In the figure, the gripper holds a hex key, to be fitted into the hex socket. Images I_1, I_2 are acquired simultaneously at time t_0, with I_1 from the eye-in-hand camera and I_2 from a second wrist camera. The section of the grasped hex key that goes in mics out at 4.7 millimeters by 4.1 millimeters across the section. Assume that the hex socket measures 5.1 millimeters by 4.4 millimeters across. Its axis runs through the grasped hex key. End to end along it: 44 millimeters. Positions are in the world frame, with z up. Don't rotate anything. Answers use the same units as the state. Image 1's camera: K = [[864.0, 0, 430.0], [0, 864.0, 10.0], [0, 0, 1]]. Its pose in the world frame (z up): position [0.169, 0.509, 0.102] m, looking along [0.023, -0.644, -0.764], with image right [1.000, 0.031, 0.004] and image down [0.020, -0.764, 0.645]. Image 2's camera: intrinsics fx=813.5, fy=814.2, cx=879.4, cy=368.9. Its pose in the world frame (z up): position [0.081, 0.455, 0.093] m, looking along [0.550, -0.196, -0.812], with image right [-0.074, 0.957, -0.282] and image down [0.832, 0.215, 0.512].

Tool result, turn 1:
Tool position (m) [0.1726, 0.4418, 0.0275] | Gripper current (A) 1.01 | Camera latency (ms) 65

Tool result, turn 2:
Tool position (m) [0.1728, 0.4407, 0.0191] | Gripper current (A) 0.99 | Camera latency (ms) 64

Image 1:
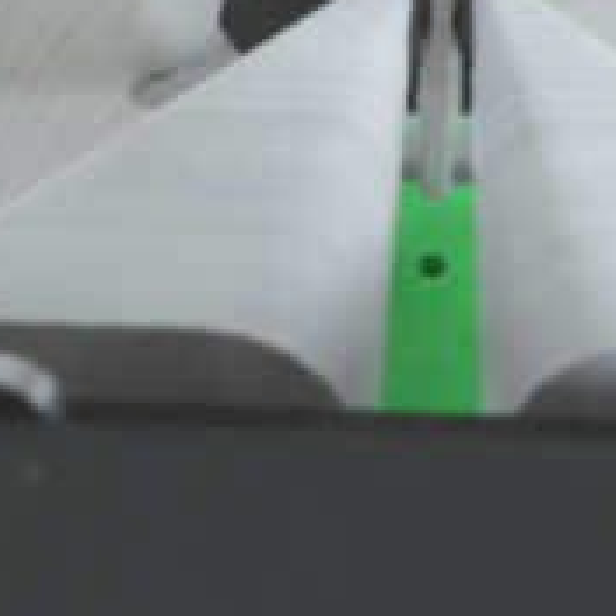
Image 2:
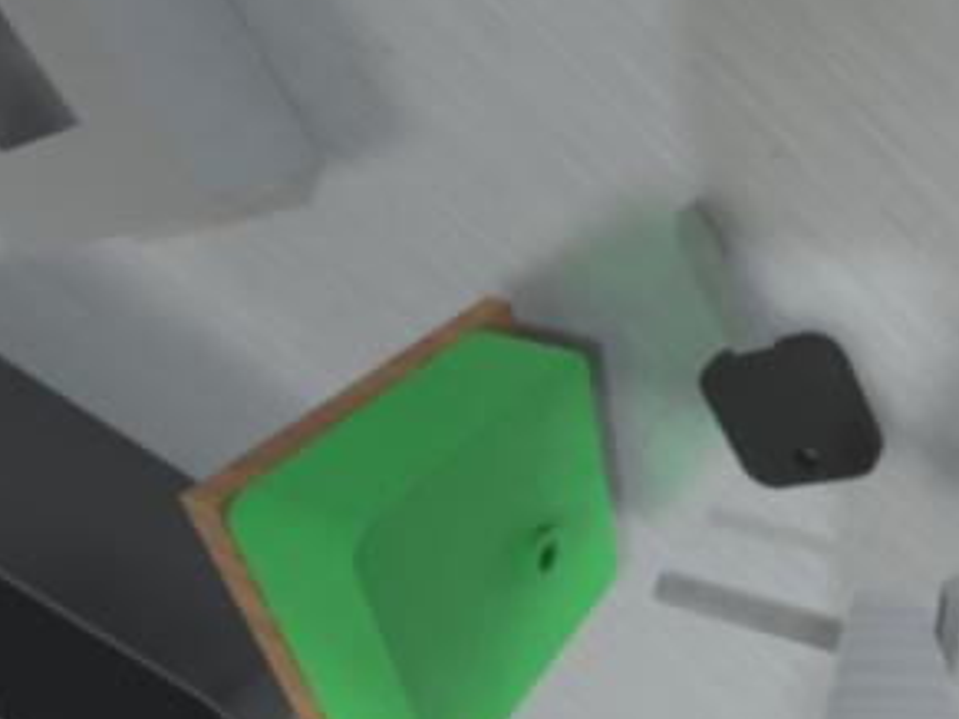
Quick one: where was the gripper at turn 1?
[0.1726, 0.4418, 0.0275]
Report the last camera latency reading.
64 ms
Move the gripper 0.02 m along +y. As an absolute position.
[0.1728, 0.4607, 0.0191]
